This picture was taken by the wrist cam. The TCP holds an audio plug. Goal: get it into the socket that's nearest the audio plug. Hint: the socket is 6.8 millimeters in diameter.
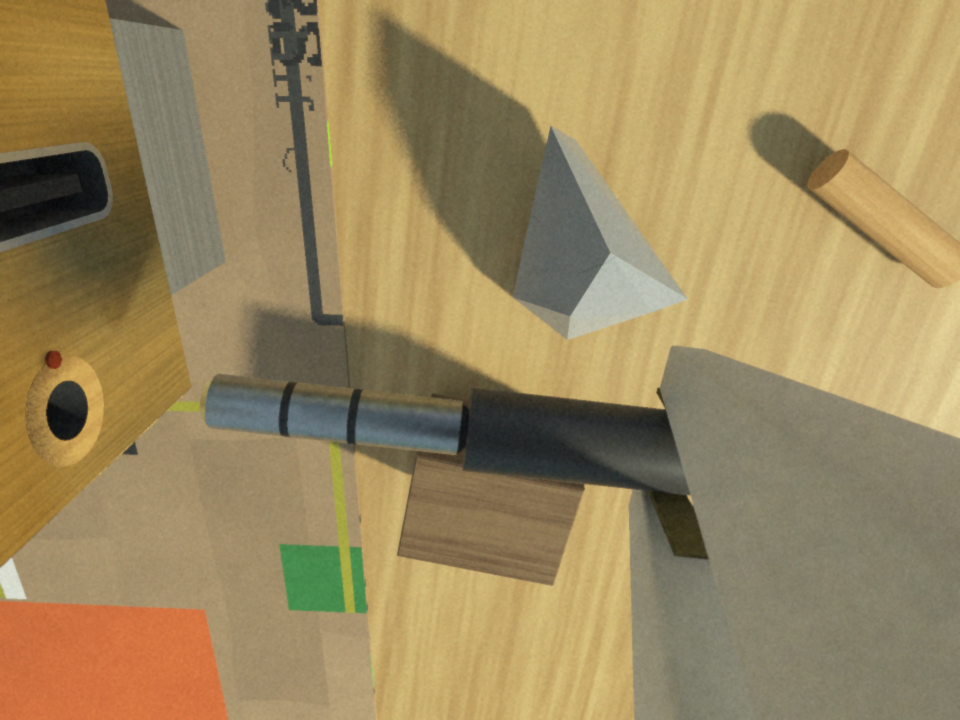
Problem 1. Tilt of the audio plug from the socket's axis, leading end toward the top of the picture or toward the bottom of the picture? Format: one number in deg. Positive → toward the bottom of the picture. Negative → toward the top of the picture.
-6

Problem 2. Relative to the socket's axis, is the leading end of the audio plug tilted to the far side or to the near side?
near side

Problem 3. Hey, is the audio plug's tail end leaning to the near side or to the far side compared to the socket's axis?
far side

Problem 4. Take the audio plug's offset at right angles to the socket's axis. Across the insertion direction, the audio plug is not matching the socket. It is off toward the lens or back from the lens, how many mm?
Back from the lens, 2.6 mm.
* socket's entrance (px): [67, 410]
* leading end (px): [207, 400]
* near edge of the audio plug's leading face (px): [200, 400]
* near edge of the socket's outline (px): [45, 410]
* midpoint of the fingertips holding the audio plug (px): [663, 428]
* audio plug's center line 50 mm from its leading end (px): [634, 447]
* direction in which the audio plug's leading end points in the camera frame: [-0.99, -0.12, -0.05]
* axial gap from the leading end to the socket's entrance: 14.7 mm
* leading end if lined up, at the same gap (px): [195, 410]
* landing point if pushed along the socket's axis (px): [84, 399]
